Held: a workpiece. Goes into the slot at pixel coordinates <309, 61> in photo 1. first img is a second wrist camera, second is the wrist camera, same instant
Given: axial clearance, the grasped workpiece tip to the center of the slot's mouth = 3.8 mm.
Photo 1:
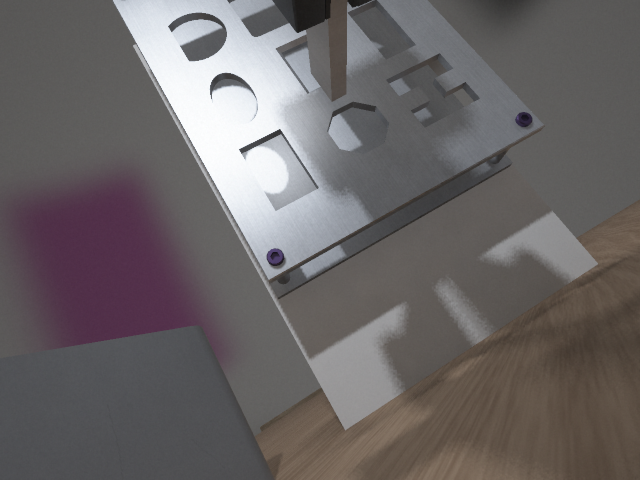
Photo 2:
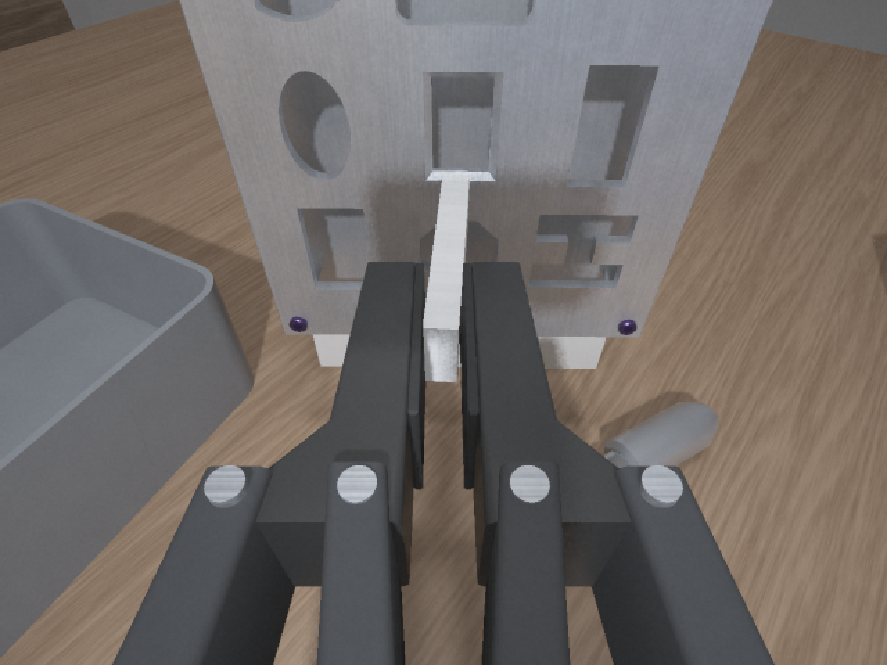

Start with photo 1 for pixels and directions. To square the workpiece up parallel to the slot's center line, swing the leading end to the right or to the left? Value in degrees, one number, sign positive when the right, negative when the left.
-2.8

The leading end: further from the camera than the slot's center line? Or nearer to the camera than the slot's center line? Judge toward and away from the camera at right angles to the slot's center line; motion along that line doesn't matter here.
nearer

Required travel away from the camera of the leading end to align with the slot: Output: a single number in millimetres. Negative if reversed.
+13.7

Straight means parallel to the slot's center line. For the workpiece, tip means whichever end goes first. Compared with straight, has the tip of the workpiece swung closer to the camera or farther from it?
farther
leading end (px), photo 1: [328, 83]
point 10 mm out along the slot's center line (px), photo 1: [308, 40]
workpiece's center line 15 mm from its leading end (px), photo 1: [326, 51]
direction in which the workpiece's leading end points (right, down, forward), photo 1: [0.06, 0.30, 0.95]
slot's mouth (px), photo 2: [461, 130]
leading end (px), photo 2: [455, 200]
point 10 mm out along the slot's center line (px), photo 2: [462, 154]
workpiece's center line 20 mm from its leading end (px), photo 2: [450, 255]
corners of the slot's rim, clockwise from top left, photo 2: [431, 79], [495, 80], [488, 175], [432, 174]
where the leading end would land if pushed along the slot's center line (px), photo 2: [455, 191]
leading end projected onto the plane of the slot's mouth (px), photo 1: [328, 91]
